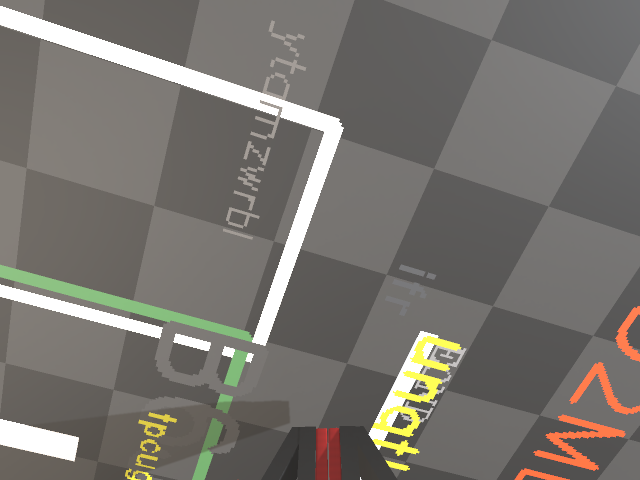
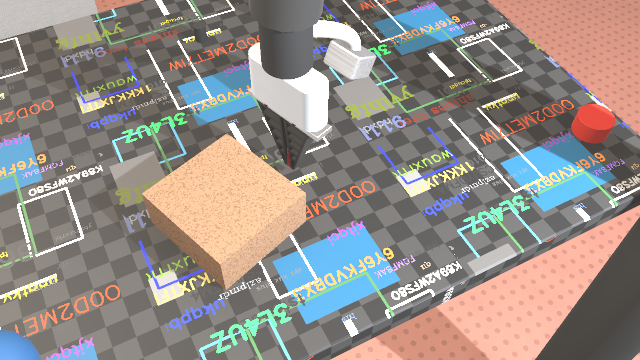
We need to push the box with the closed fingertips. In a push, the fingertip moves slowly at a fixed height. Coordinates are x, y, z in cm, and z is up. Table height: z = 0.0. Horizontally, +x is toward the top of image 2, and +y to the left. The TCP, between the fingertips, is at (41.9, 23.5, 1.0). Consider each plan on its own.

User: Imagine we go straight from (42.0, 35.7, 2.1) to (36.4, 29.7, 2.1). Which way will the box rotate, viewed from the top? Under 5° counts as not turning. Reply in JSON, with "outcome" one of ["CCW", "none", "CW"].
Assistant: {"outcome": "none"}

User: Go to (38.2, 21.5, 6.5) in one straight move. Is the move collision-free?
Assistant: Yes

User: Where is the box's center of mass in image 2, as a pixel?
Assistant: (226, 207)

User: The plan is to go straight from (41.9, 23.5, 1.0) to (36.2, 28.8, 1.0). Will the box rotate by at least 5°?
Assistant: No

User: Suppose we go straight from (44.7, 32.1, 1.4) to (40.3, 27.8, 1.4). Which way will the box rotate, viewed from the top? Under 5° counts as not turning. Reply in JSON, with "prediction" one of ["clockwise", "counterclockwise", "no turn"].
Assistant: {"prediction": "clockwise"}

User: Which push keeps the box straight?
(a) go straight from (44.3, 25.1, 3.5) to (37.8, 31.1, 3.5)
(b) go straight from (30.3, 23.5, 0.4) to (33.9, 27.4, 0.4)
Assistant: (b)
